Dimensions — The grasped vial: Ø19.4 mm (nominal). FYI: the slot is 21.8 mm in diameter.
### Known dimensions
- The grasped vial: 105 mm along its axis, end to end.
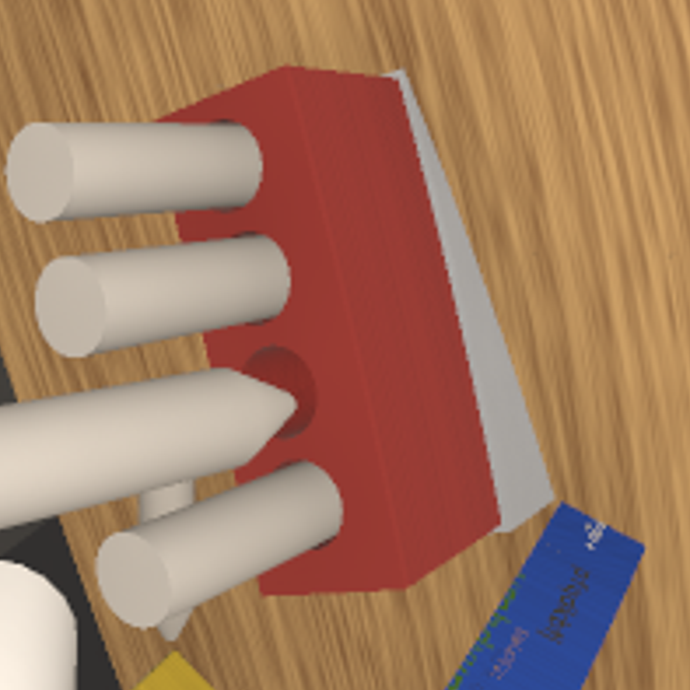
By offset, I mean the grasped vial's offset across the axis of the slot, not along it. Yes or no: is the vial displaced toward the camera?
Yes
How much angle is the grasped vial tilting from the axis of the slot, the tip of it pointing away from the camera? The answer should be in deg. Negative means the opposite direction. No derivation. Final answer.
-6.3
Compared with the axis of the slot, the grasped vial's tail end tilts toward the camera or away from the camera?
Away
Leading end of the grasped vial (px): [286, 403]
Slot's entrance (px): [277, 392]
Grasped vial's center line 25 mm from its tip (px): [196, 424]
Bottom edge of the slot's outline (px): [291, 437]
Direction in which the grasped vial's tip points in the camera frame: [0.76, -0.10, 0.64]
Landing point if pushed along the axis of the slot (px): [349, 383]
